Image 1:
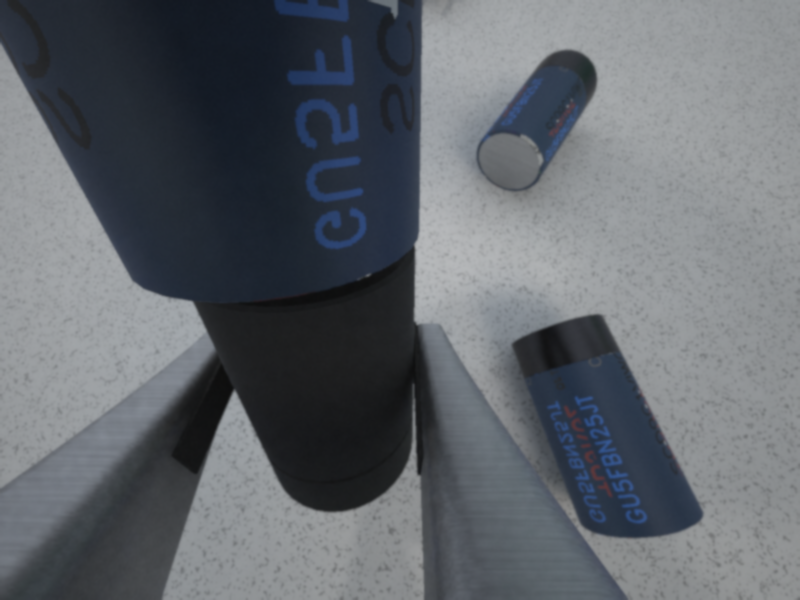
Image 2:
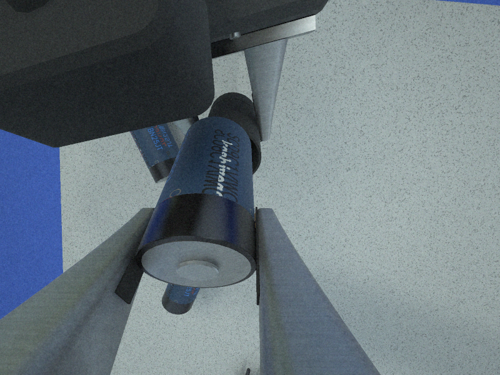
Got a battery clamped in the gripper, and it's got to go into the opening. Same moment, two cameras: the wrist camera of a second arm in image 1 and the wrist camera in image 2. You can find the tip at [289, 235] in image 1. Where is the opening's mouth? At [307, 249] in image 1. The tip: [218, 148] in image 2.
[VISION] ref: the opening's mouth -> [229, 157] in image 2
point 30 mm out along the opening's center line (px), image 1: [258, 5]
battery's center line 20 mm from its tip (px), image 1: [242, 26]
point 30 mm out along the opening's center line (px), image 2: [224, 195]
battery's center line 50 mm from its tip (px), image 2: [204, 234]
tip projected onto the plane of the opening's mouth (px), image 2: [219, 141]
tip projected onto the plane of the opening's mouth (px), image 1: [300, 282]

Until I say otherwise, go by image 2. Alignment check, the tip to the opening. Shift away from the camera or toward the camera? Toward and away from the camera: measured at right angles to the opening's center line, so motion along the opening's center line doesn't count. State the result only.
away

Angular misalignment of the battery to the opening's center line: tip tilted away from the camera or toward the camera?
toward

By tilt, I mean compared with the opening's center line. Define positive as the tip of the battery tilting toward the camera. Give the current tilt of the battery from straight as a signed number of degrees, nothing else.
2

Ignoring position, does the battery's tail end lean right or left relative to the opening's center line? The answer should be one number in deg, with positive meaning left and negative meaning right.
-1

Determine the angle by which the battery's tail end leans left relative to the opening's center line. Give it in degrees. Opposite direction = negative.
-1
